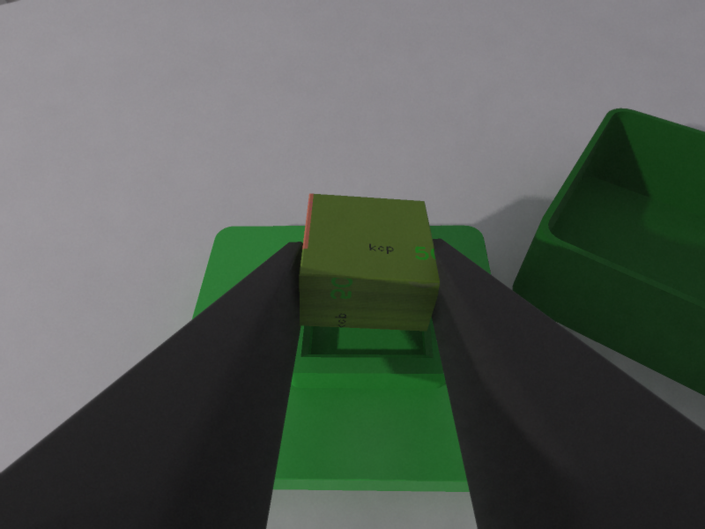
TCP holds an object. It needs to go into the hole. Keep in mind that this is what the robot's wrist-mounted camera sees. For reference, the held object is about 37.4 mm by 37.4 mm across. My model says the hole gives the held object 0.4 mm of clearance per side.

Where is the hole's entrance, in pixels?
(367, 301)

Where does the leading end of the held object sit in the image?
(362, 283)

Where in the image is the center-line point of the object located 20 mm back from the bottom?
(368, 236)

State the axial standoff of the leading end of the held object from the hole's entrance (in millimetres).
12.0 mm

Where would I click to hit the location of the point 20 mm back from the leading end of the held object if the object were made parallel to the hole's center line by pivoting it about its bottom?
(361, 243)

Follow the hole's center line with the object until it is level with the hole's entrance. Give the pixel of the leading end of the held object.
(363, 303)

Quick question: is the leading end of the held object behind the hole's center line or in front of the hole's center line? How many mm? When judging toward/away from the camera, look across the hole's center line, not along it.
In front, 0.9 mm

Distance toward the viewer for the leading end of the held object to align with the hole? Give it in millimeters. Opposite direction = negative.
-0.9

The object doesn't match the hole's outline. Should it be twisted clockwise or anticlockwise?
clockwise

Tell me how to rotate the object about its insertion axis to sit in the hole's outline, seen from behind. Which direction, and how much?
Clockwise, 2 degrees

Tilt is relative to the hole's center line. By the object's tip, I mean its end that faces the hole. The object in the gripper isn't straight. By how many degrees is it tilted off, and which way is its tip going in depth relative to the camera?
9°, tip toward the camera

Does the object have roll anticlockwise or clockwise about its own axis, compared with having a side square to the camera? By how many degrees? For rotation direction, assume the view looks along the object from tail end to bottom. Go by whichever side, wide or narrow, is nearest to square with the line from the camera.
Anticlockwise, 6°

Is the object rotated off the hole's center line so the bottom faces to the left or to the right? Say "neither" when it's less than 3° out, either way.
Left

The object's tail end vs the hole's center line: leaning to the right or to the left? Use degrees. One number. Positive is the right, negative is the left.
7

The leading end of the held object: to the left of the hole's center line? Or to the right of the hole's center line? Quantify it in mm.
Left, 1.4 mm

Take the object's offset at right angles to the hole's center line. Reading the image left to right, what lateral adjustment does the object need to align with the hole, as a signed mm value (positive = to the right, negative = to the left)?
+1.4 mm
